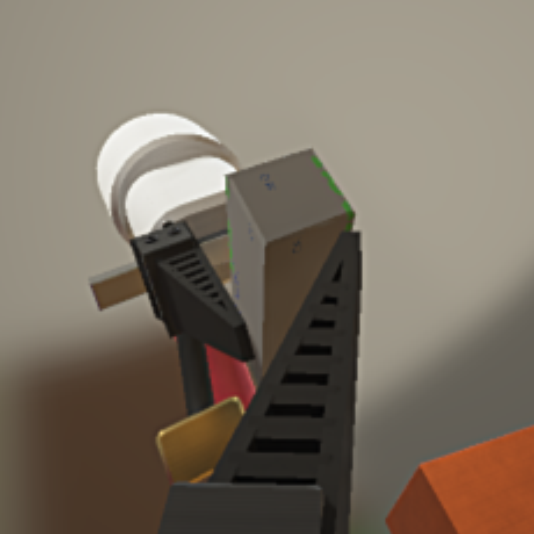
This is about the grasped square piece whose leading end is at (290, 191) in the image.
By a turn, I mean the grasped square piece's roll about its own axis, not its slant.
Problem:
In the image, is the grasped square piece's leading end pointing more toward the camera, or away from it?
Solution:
toward
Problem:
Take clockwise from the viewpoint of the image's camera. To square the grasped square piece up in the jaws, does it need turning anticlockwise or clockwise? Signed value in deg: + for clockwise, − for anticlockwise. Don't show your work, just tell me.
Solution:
0
